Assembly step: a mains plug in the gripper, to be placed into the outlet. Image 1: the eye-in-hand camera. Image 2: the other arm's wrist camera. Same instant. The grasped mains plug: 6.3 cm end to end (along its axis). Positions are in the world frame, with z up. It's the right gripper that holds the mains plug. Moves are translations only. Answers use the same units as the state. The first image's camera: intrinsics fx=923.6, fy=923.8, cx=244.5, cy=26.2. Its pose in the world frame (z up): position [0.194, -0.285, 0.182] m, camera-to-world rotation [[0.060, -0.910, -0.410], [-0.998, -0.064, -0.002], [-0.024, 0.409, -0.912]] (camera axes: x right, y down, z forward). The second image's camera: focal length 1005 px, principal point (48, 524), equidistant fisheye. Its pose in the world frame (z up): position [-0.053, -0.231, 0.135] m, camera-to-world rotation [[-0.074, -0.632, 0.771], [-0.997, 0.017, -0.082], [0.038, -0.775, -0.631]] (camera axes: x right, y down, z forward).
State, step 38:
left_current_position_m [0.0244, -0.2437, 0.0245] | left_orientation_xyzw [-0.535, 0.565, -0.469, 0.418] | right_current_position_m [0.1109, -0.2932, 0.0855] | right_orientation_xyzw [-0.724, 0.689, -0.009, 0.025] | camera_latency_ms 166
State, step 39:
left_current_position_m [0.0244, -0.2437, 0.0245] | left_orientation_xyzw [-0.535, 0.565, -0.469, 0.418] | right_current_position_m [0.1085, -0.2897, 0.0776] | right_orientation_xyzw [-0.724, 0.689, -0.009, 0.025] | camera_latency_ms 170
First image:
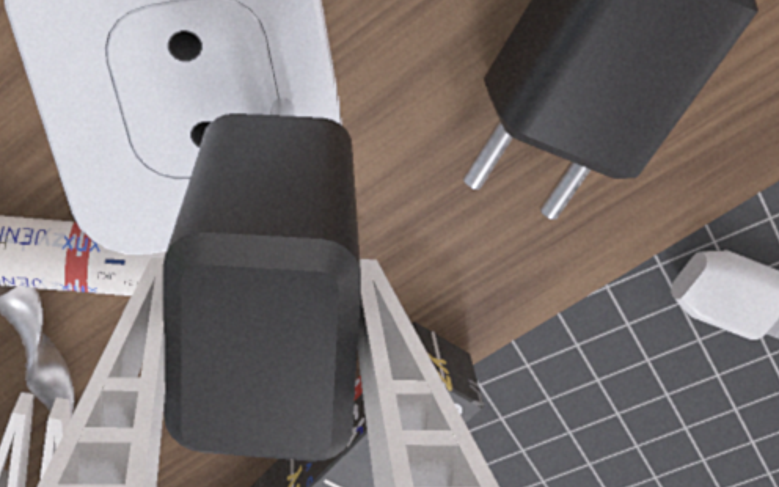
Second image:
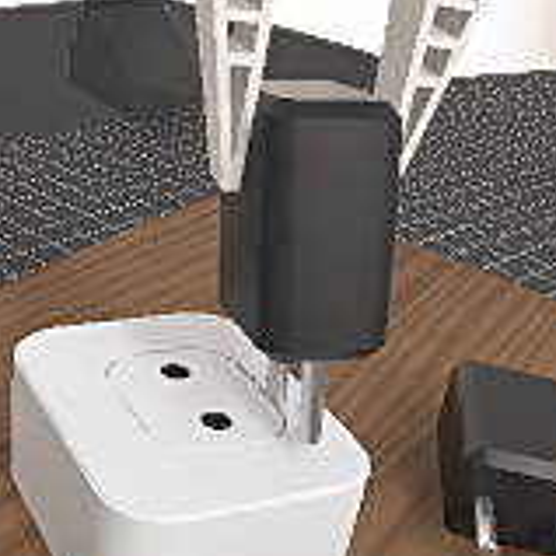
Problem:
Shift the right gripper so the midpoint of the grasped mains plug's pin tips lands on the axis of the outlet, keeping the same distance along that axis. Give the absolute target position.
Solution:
[0.1199, -0.2730, 0.0776]

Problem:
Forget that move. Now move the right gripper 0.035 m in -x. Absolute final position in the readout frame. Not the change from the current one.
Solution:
[0.0735, -0.2897, 0.0776]
